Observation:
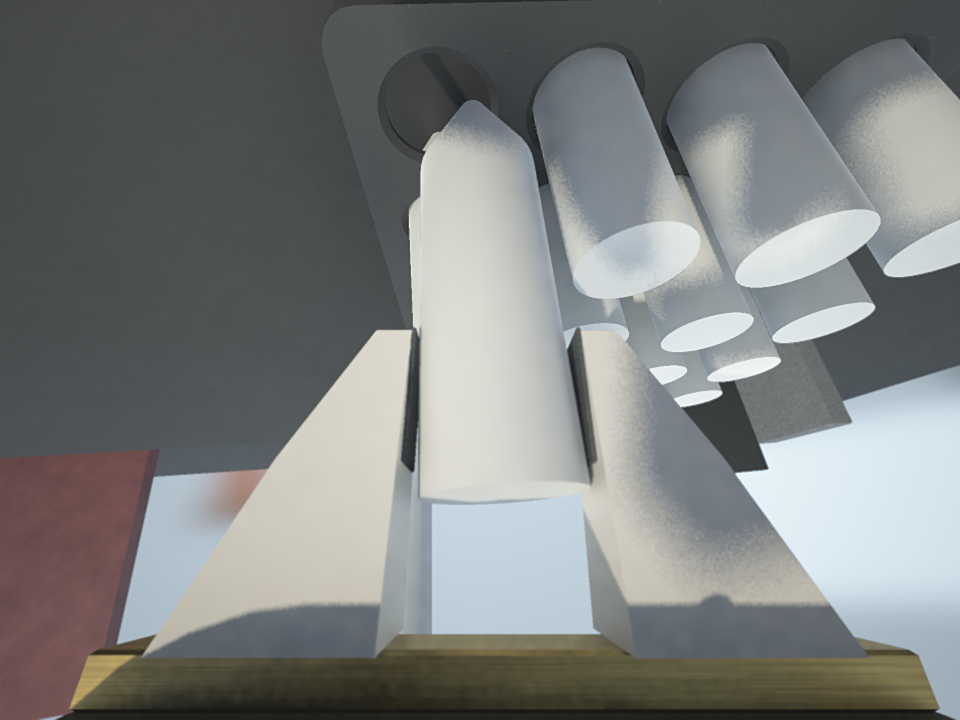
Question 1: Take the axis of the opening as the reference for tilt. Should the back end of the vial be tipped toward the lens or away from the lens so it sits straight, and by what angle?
Away from the lens, 2°
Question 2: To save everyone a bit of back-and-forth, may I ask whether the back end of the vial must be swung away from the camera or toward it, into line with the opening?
Away
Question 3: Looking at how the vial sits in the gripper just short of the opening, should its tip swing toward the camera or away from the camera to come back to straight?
Its tip should swing 2° toward the camera.
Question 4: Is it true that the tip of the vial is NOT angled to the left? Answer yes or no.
yes
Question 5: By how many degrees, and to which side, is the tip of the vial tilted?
2° to the right
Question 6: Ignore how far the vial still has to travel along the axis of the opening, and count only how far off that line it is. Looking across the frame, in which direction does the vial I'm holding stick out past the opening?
To the right.
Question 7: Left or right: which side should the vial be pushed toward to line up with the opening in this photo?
left
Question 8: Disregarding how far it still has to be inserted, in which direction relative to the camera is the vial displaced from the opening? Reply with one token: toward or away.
toward
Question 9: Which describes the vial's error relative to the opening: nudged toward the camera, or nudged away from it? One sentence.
It's nudged toward the camera.
